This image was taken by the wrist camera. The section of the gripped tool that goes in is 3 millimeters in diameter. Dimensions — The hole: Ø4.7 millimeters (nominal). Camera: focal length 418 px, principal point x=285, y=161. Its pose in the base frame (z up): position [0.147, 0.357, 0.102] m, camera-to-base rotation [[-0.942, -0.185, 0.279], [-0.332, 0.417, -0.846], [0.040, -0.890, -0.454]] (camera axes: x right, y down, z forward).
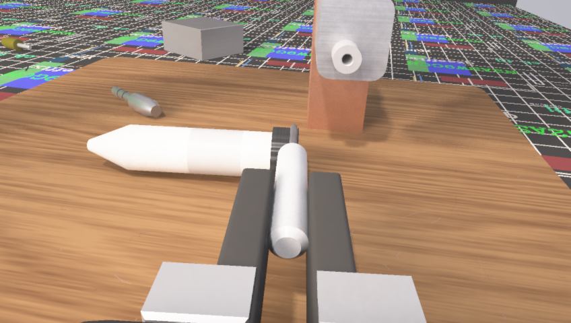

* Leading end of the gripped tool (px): x=294, y=123
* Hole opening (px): x=347, y=59
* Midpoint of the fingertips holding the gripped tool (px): x=290, y=195
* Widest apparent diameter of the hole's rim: 11 px
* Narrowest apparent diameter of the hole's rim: 10 px
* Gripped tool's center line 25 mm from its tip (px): x=292, y=147
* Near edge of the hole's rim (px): x=347, y=54
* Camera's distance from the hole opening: 19.2 cm
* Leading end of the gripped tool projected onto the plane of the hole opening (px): x=294, y=114

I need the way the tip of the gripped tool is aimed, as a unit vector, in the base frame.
[0.30, -0.96, 0.00]

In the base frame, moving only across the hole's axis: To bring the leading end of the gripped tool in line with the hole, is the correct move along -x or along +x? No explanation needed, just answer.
-x

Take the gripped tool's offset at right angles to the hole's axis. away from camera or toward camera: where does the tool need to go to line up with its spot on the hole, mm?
toward camera, 22.6 mm

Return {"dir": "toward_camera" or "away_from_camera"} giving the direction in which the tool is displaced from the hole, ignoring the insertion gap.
{"dir": "away_from_camera"}

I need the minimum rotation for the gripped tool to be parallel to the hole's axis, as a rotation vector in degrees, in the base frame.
[0, 0, 0]

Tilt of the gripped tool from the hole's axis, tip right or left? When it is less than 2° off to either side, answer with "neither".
neither

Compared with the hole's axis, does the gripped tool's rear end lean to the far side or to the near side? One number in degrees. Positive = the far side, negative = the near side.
0.1

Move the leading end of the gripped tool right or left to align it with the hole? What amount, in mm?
26.2 mm right

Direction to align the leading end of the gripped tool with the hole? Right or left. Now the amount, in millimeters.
26.2 mm right
